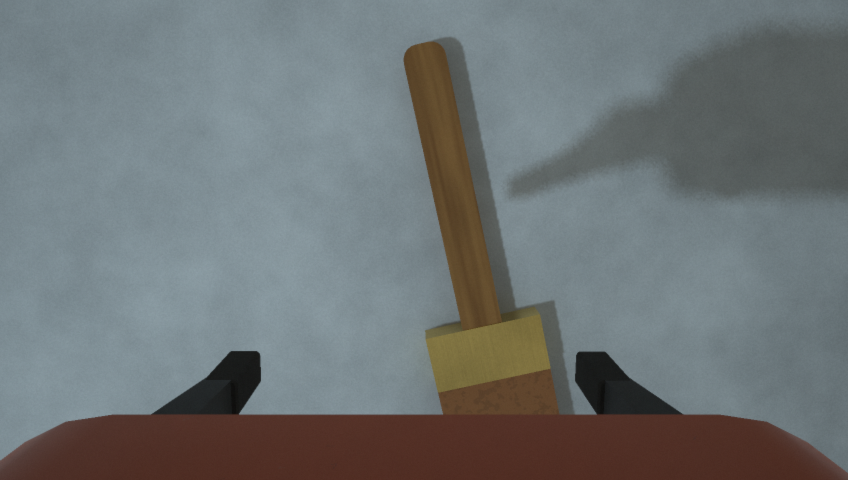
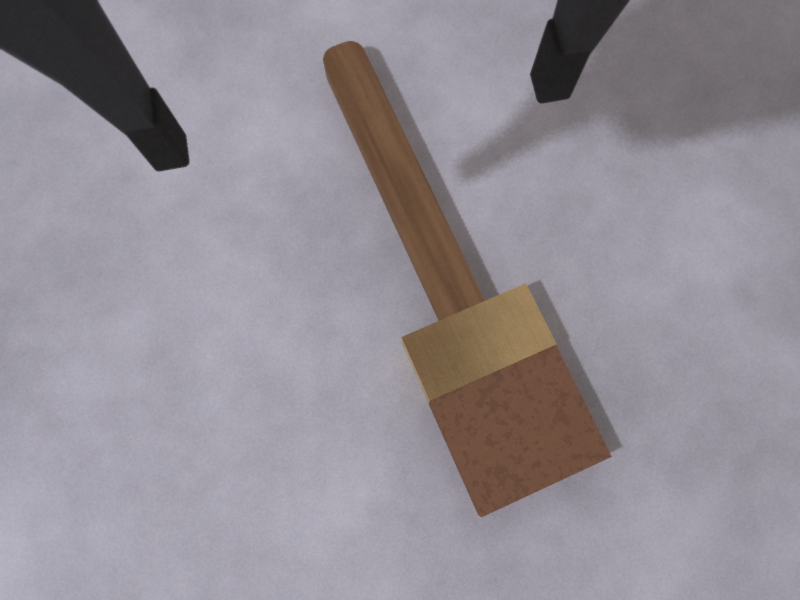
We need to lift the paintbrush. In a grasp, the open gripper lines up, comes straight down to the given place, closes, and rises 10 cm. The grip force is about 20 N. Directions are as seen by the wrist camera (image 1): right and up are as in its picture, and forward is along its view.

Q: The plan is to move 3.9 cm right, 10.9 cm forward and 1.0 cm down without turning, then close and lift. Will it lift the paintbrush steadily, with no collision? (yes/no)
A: no
